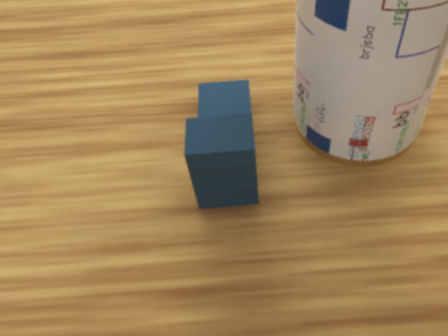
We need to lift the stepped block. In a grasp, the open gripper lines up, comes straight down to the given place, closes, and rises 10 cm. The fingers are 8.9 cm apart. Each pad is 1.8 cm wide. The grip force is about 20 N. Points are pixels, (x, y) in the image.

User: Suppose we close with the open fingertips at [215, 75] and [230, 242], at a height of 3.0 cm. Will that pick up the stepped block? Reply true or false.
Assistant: true
